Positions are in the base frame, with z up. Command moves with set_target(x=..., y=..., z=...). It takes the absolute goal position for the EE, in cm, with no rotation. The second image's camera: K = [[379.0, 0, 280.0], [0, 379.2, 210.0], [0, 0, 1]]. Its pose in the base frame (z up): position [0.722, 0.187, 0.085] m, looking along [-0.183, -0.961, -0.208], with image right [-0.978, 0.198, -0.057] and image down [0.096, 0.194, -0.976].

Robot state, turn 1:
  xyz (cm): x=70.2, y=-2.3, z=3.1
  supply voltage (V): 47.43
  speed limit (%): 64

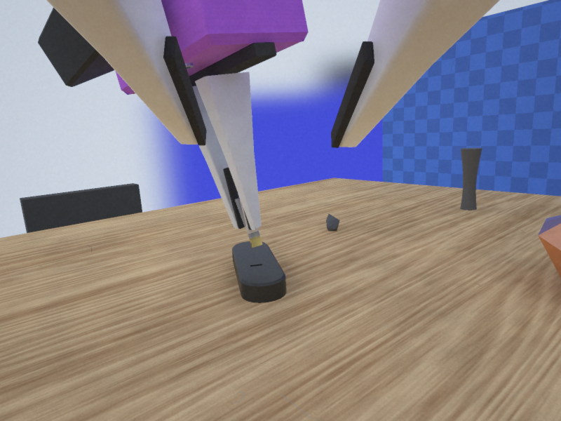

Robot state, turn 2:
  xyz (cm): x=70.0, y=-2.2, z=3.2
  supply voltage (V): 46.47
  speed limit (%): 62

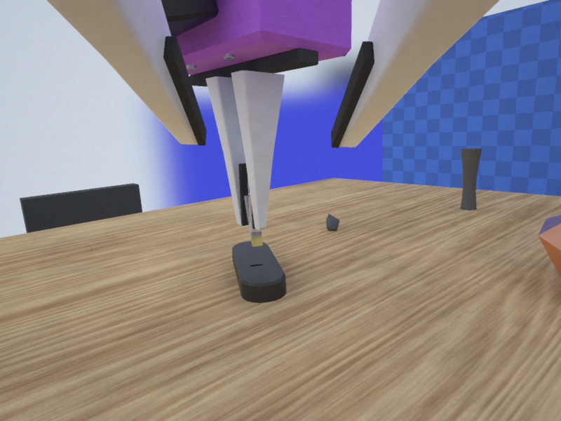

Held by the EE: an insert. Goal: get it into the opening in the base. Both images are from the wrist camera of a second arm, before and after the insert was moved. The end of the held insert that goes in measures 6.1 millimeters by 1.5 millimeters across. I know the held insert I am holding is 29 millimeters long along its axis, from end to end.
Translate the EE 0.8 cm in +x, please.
set_target(x=70.8, y=-2.2, z=3.2)
